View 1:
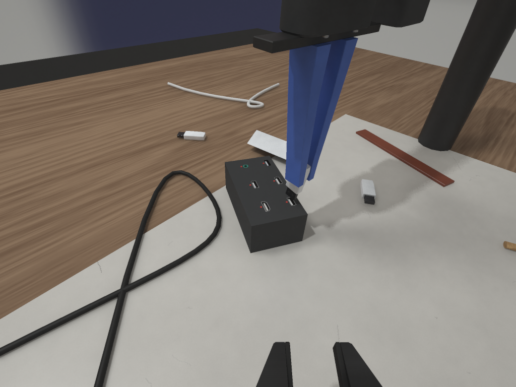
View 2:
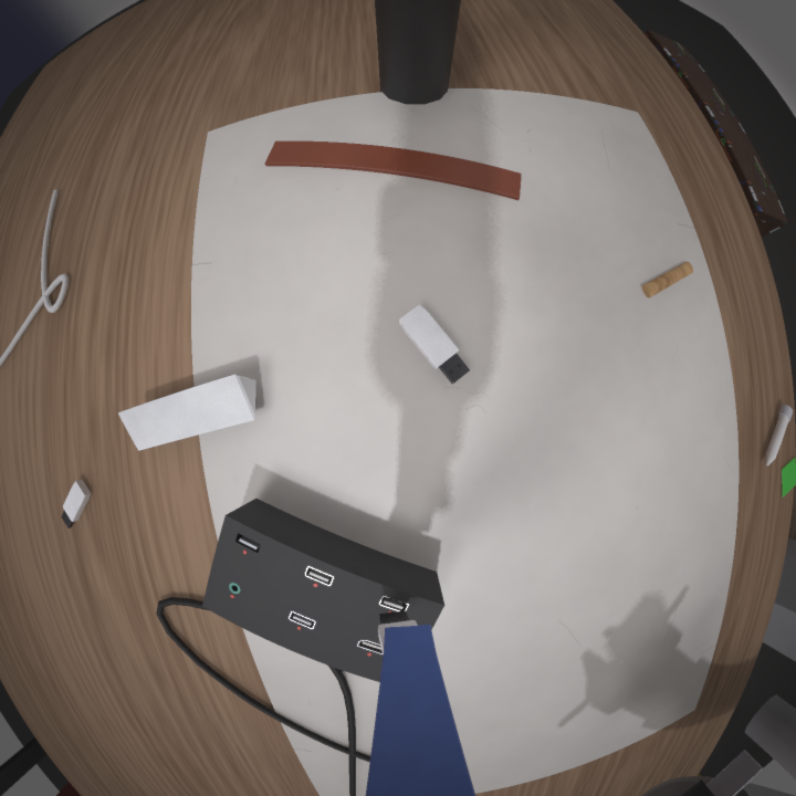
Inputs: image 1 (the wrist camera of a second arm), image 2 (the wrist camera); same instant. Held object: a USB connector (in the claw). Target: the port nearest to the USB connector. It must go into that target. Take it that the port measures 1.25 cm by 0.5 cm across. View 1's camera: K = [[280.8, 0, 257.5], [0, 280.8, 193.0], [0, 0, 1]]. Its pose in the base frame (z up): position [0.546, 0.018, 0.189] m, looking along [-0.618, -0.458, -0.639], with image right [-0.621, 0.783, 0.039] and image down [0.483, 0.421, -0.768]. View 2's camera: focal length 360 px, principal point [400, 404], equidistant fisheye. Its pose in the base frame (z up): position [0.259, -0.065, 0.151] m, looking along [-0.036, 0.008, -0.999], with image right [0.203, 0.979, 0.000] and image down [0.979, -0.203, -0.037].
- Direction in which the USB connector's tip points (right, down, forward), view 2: [-0.18, 0.04, 0.98]
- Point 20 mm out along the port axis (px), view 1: [293, 186]
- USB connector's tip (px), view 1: [290, 196]
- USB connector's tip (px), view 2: [392, 615]
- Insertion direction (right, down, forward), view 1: [-0.04, 0.77, 0.64]
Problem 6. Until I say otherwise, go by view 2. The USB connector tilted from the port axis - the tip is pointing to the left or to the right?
Left
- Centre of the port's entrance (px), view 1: [291, 201]
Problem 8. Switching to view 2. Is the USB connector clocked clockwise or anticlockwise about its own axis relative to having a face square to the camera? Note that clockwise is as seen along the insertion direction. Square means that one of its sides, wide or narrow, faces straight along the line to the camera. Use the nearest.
Clockwise
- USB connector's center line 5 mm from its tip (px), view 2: [394, 621]
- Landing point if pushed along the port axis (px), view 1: [289, 201]
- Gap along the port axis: 8 mm
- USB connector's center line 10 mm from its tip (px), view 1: [293, 189]
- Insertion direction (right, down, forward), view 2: [0.00, 0.04, 1.00]
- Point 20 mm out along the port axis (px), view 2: [393, 626]
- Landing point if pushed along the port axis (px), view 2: [393, 607]
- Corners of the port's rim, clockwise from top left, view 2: [383, 596], [408, 604], [404, 612], [379, 604]
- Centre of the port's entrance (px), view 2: [393, 604]
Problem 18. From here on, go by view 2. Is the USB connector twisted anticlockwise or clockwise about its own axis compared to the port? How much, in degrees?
25° anticlockwise
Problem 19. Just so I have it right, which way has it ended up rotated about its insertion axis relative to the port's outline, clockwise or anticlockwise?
Anticlockwise
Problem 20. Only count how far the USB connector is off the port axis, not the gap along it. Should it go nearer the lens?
Yes
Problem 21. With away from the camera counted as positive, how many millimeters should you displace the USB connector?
-2 mm
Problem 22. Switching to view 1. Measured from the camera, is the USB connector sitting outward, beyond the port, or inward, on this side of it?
Inward
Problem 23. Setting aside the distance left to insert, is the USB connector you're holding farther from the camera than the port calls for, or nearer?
Nearer
